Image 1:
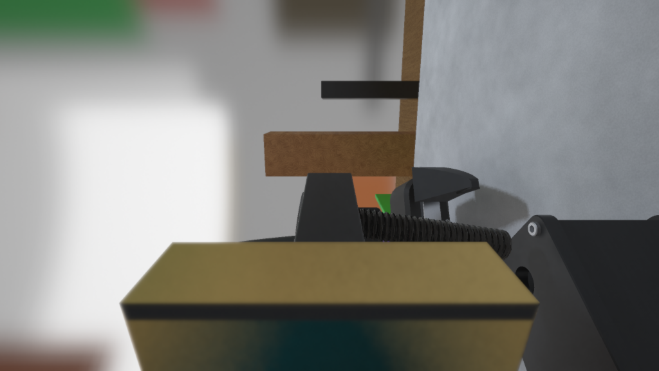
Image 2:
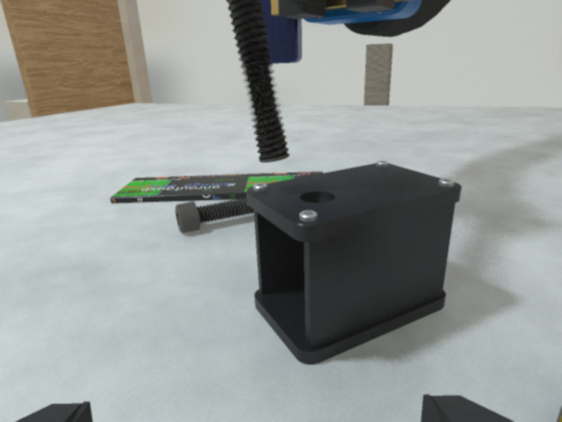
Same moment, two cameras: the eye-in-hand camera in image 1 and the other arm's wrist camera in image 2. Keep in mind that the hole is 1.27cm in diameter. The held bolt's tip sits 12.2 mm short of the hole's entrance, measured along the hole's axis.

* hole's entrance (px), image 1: (524, 282)
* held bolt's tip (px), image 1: (503, 245)
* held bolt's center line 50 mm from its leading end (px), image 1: (376, 225)
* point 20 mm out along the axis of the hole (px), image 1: (475, 282)
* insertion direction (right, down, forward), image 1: [1.00, 0.00, 0.00]
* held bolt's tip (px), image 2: (274, 159)
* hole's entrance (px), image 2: (317, 196)
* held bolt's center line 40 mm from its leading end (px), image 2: (252, 43)
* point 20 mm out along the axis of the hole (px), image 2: (317, 141)
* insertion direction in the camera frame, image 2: [0.04, 0.93, 0.37]
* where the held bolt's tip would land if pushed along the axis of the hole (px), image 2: (276, 190)
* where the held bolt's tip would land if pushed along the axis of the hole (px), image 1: (534, 245)
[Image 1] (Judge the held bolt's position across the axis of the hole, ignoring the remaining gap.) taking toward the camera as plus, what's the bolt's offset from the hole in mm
+10 mm
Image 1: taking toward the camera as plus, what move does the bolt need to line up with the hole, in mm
-10 mm
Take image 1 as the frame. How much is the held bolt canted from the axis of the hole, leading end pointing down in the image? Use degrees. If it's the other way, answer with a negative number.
+8
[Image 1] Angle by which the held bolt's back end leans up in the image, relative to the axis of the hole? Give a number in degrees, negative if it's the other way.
+8
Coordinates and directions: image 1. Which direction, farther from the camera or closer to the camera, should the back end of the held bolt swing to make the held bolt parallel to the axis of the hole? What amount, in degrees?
farther, 4°
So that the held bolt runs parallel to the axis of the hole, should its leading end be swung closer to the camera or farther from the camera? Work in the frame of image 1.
closer
